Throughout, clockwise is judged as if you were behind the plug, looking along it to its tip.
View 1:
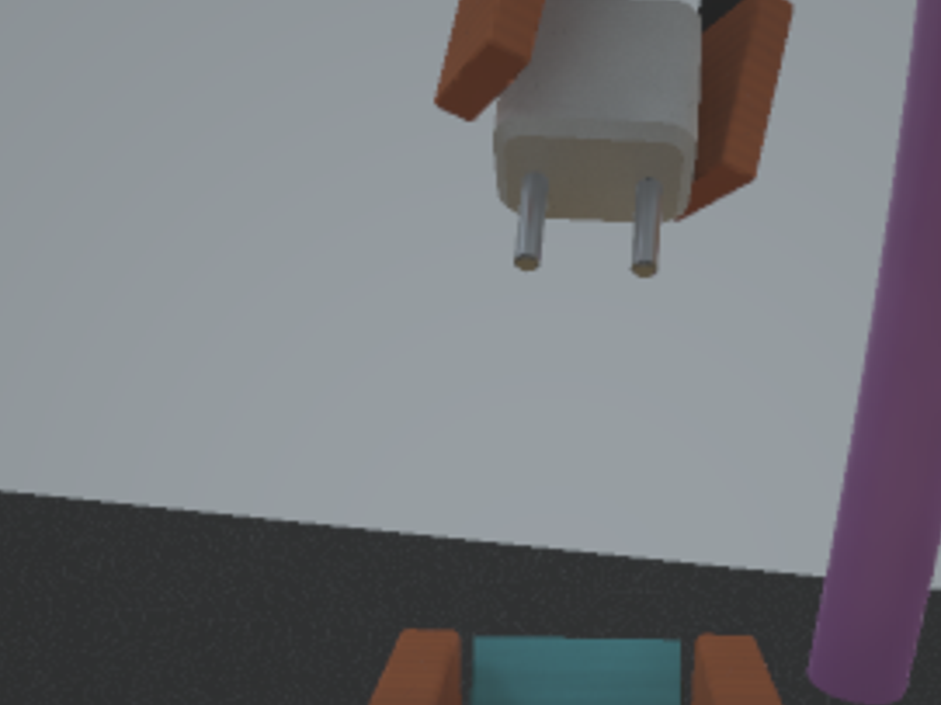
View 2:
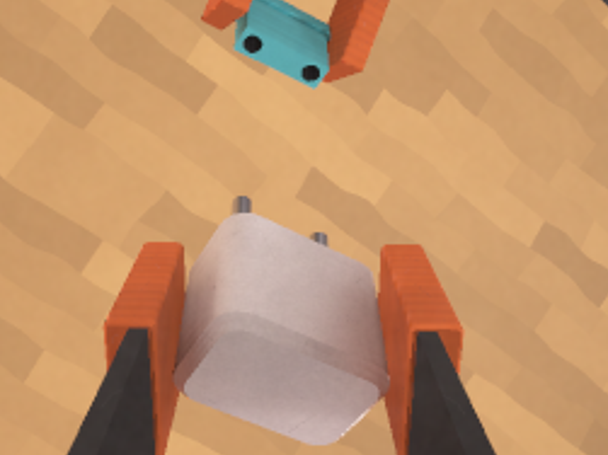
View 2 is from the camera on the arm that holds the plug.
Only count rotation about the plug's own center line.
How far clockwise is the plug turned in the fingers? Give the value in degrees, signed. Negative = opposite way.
30
